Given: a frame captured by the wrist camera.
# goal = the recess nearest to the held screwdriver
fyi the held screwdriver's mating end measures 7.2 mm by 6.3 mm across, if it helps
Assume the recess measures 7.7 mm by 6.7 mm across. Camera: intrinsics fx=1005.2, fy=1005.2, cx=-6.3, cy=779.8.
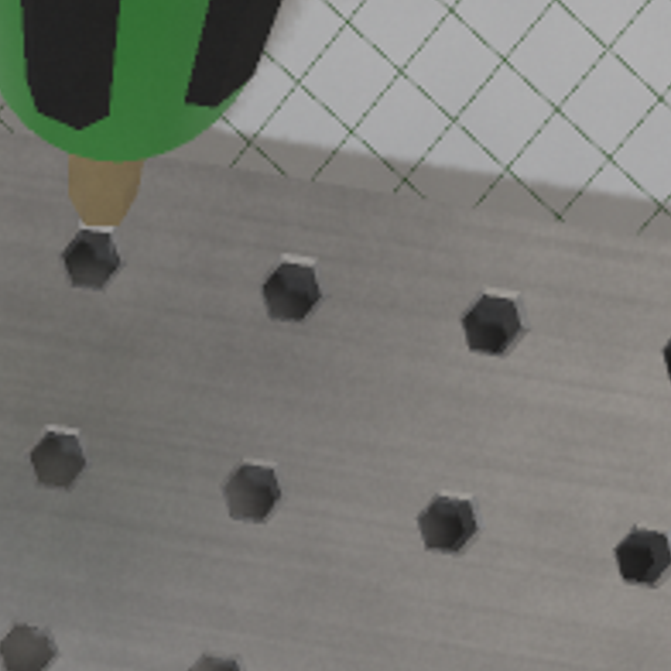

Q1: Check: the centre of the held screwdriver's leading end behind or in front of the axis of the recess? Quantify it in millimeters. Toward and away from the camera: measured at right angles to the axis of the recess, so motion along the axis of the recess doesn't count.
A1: 3.2 mm in front
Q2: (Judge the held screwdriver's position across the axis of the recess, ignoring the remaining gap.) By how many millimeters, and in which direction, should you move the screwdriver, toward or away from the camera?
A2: 3.2 mm away from the camera
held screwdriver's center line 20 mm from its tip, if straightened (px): [122, 90]
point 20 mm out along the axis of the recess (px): [105, 185]
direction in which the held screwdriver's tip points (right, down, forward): [0.06, -0.18, 0.98]
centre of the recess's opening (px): [91, 255]
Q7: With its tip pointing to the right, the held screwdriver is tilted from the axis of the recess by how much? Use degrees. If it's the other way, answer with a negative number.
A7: 2
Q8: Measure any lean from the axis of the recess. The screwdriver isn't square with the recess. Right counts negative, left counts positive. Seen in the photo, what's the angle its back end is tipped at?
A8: 2°
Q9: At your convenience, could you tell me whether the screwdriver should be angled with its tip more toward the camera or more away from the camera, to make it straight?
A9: Toward
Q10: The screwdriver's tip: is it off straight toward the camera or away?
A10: Away, by 3°.
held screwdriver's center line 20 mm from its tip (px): [112, 103]
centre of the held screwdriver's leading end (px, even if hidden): [102, 195]
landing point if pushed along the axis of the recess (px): [86, 282]
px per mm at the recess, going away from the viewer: 8.2
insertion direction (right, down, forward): [0.02, -0.13, 0.99]
